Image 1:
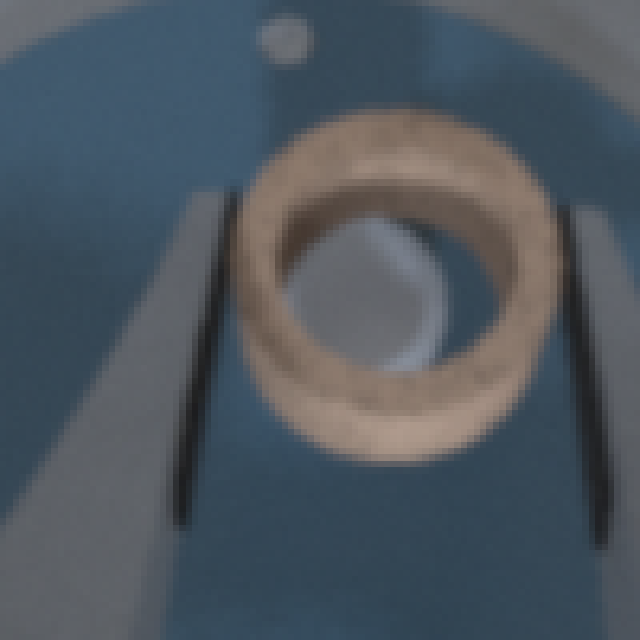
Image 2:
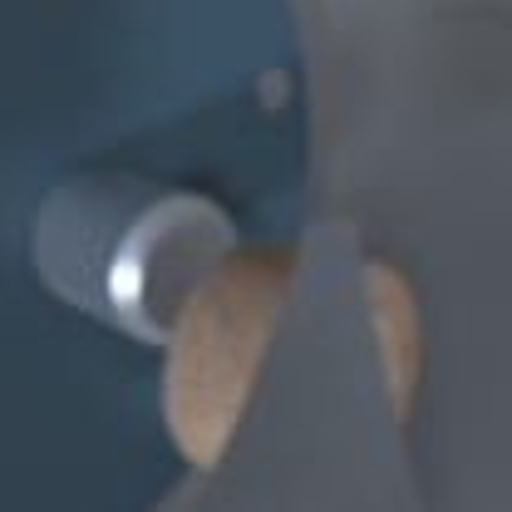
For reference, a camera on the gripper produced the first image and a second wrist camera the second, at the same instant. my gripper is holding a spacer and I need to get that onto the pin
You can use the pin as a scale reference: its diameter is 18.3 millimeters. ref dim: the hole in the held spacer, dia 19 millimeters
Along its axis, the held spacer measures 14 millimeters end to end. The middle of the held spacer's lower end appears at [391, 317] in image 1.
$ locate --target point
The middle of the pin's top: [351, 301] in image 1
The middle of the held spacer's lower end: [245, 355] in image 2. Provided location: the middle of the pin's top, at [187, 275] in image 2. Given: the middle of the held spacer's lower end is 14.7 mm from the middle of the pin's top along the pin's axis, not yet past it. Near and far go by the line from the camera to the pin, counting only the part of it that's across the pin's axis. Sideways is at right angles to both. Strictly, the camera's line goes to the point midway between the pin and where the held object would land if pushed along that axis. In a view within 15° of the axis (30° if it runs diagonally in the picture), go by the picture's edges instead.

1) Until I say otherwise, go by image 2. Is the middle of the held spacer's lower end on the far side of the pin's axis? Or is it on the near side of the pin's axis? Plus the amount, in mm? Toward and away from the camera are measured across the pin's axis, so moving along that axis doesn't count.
1 mm to the near side

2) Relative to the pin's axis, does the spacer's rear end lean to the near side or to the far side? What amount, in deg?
6.6° to the far side

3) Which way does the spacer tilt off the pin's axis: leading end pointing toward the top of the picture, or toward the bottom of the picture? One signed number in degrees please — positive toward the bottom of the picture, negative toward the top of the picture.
+6.4

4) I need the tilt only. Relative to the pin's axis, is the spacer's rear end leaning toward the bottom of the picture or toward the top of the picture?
up

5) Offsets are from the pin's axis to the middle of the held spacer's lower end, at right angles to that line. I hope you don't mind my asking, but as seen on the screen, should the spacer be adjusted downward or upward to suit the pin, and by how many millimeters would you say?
Upward, 5 mm

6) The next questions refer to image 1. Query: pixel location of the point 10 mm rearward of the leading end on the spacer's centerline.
[395, 274]

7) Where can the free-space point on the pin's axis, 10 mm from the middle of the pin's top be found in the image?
[352, 278]

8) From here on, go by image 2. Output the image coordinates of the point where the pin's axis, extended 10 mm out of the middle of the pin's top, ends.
[242, 299]

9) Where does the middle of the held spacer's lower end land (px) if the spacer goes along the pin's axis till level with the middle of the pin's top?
[163, 315]

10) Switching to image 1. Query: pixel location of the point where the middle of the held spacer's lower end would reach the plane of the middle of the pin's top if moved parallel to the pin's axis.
[386, 346]
